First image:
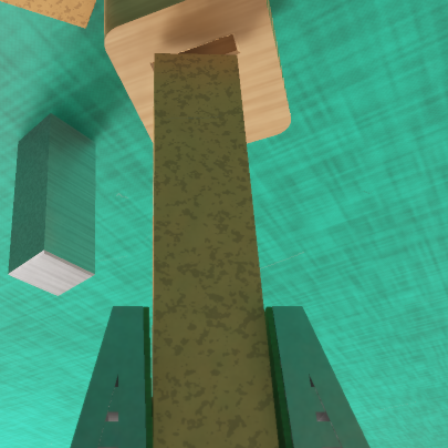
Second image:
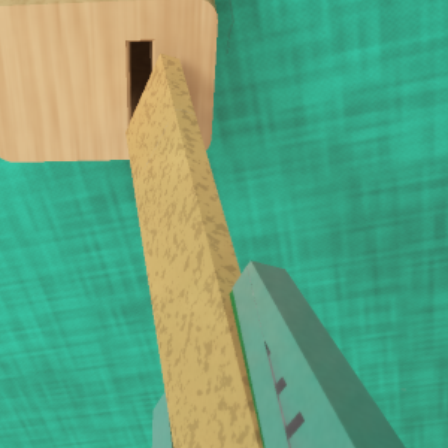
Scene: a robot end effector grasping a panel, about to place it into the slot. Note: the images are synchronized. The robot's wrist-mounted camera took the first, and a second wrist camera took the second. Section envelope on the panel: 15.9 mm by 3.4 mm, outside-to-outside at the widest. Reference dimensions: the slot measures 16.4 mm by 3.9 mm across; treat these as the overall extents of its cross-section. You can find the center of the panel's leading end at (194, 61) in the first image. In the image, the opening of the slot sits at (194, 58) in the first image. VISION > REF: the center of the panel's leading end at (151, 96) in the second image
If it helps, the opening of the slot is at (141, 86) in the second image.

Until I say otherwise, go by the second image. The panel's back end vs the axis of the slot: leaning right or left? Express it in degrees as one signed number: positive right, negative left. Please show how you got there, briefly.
Leading end at (151, 96)
50 mm back along its center line: (193, 294)
If it were straight, that would be at (157, 299)
The difference has a component of 36.4 px right
At about 8.04 px/mm, that's 36.4 / 8.04 = 4.5 mm
Its back end leans asin(4.5 / 50) = 5° that way, so its leading end points left
Answer: 5

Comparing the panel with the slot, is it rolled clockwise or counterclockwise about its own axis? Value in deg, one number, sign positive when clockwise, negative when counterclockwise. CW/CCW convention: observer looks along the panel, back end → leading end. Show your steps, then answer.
Across its leading end, its midline runs from (142, 93) to (160, 98)
Matched to the slot, that would run from (141, 96) to (161, 95)
So it's rolled about 23° clockwise
Answer: 23

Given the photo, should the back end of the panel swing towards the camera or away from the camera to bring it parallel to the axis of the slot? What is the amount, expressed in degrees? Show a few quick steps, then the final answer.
Leading end at (151, 96)
50 mm back along its center line: (193, 294)
If it were straight, that would be at (157, 299)
The difference has a component of 3.3 px towards the camera
At about 5.74 px/mm, that's 3.3 / 5.74 = 0.6 mm
Its back end leans asin(0.6 / 50) = 1° that way, so its leading end points away from the camera
Answer: Away, 1 degree
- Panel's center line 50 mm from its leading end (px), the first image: (205, 268)
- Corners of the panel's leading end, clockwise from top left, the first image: (154, 52), (237, 54), (234, 69), (153, 68)
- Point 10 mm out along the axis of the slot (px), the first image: (198, 94)
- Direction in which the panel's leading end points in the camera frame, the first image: [0.03, -0.86, 0.51]
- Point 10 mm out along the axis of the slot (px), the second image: (141, 116)
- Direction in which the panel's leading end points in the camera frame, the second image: [-0.02, -0.64, 0.77]
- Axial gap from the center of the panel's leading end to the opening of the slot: 3.0 mm
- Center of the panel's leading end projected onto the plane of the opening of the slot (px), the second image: (151, 87)
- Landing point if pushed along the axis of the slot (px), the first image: (193, 50)
